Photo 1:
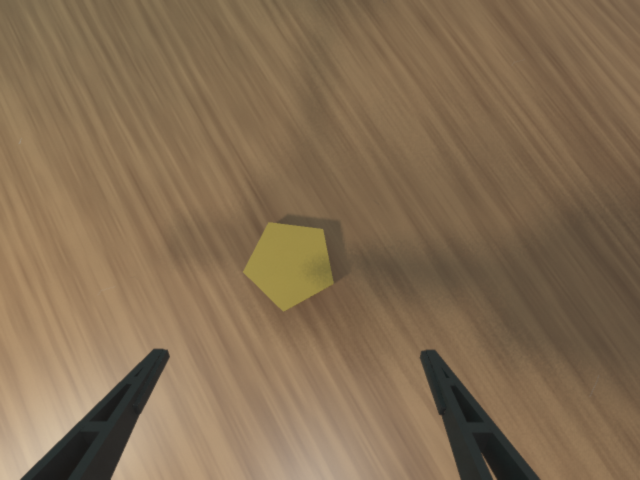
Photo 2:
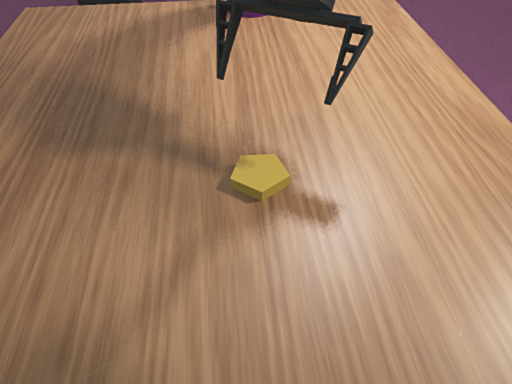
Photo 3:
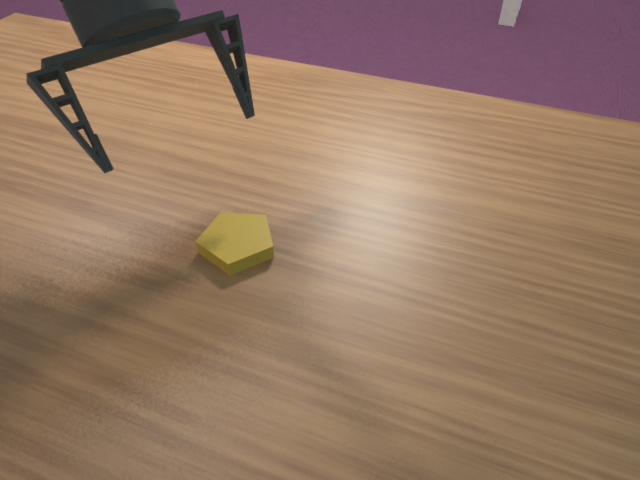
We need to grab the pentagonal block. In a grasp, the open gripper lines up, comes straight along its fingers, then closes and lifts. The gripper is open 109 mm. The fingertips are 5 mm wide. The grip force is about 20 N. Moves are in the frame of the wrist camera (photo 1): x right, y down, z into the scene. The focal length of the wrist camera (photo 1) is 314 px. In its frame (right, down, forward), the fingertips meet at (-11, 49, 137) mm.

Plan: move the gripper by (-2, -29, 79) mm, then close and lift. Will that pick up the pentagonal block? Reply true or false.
true

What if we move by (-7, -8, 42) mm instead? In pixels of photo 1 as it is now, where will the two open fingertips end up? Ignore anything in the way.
(192, 311) and (384, 312)

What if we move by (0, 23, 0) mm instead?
(169, 404) and (420, 405)

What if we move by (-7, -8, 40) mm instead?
(190, 312) and (384, 313)

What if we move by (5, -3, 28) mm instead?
(205, 327) and (413, 328)
